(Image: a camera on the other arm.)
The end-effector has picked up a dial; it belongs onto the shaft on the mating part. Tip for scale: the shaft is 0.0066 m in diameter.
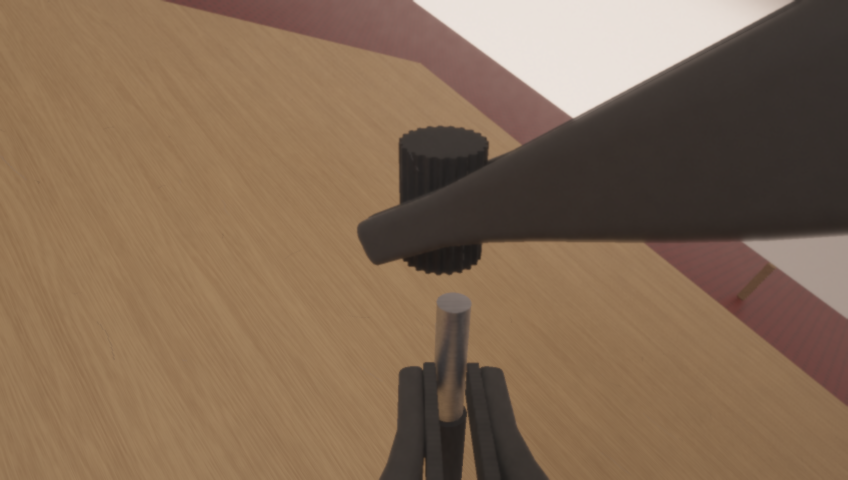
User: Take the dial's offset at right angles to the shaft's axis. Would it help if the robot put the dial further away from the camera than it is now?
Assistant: No
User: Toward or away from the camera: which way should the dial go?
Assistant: Toward the camera
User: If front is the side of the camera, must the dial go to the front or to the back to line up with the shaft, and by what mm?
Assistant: To the front, 1.8 mm.
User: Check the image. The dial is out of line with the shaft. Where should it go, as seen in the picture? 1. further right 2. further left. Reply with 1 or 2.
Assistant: 1
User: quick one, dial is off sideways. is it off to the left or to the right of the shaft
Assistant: to the left
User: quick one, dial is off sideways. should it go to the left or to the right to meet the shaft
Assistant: to the right
